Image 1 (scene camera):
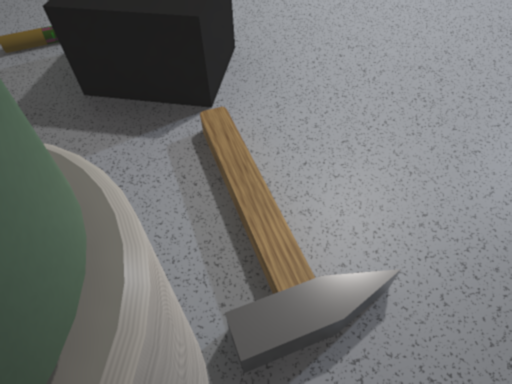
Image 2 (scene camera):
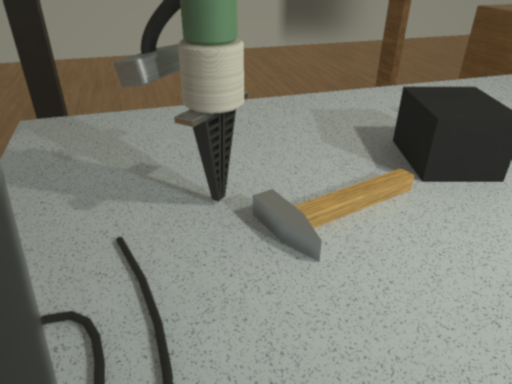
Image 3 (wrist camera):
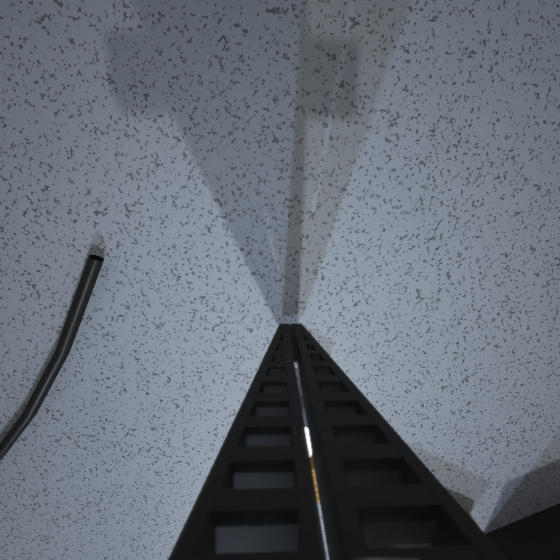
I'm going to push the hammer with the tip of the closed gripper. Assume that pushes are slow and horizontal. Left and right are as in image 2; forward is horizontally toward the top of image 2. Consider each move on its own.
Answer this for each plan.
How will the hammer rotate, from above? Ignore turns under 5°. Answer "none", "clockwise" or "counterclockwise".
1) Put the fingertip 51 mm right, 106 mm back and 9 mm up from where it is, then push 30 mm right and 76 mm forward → counterclockwise
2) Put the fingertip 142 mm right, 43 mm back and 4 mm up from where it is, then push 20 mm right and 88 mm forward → counterclockwise
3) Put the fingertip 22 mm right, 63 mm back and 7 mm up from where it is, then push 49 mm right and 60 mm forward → clockwise
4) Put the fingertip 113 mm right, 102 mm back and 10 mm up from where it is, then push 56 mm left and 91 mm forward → counterclockwise
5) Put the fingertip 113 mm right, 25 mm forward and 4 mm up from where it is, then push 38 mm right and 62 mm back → clockwise
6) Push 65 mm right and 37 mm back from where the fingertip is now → none
